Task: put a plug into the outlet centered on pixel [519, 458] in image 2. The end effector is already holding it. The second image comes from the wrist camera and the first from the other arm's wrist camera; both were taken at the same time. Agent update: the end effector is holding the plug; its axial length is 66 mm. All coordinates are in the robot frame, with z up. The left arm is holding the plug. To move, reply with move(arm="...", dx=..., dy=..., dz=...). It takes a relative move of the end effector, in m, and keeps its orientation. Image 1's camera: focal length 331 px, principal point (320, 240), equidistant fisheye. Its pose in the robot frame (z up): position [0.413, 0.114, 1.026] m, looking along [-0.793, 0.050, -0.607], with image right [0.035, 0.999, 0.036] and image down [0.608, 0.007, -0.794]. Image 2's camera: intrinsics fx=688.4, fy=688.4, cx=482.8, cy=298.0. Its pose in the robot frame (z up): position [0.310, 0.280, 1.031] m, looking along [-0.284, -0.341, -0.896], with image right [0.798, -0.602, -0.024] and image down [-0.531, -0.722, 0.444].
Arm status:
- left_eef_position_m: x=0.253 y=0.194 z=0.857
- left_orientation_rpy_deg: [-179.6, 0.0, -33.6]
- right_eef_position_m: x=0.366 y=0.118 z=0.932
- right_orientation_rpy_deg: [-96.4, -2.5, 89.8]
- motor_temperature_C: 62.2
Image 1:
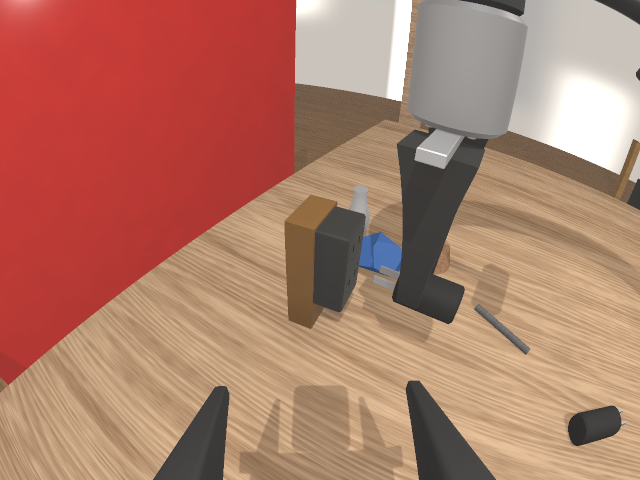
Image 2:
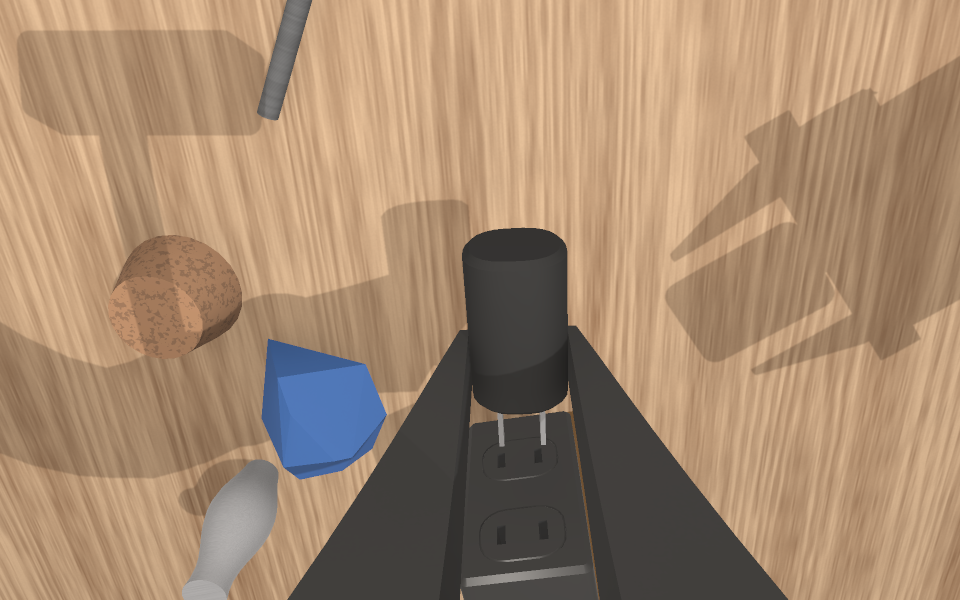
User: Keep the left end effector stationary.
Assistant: move(arm="left", dx=0.000, dy=0.000, dz=0.000)
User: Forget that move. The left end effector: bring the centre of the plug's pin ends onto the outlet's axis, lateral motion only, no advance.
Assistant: move(arm="left", dx=-0.003, dy=0.002, dz=-0.016)
